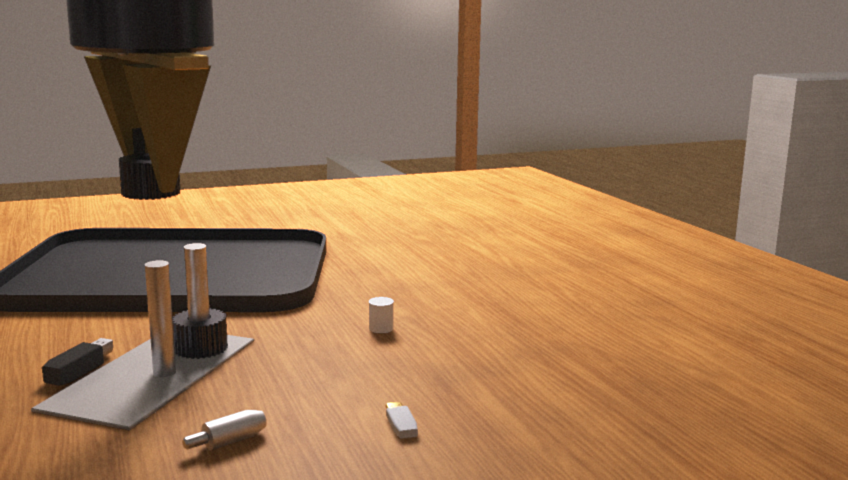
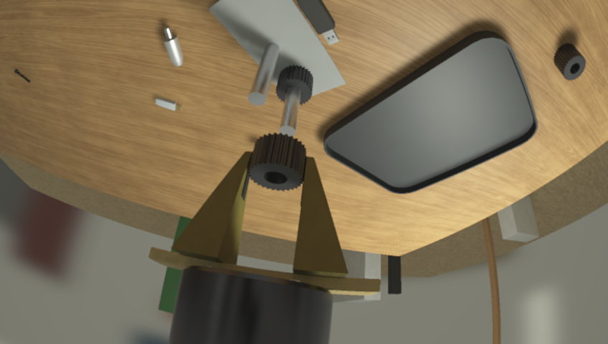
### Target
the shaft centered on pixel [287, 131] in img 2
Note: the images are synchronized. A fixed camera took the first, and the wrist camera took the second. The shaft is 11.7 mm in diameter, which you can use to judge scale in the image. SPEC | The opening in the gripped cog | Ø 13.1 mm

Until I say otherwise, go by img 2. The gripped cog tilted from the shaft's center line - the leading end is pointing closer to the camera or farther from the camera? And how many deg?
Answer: 0.2° closer

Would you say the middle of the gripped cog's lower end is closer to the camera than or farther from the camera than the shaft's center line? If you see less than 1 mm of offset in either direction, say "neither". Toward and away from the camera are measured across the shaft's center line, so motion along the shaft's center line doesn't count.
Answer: Closer

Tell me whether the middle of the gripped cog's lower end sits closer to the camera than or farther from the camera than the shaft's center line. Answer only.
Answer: Closer
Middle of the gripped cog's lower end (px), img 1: (151, 193)
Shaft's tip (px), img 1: (194, 246)
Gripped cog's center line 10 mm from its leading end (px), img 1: (150, 174)
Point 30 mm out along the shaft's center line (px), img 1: (191, 192)
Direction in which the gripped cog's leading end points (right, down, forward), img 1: [-0.02, 0.96, 0.28]
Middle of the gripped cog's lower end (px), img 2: (280, 149)
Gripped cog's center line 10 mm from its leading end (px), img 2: (277, 164)
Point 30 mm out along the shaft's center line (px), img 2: (281, 166)
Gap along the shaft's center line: 32.4 mm
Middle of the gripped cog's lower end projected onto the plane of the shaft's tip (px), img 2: (287, 109)
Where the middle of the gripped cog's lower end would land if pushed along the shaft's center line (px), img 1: (155, 252)

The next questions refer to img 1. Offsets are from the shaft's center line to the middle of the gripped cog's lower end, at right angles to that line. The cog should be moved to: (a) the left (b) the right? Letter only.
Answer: b

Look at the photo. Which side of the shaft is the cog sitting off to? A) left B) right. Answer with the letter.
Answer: A
